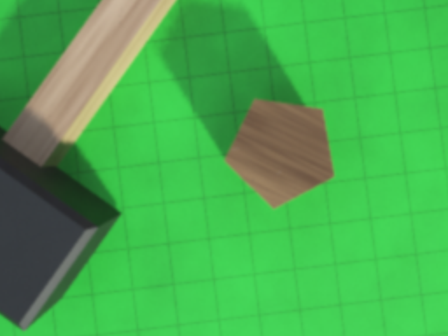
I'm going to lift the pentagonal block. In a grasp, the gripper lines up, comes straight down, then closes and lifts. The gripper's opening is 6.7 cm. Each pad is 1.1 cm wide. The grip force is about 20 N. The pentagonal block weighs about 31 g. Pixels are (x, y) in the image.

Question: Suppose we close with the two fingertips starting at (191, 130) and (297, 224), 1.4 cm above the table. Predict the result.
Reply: It's held firmly, and lifts cleanly.
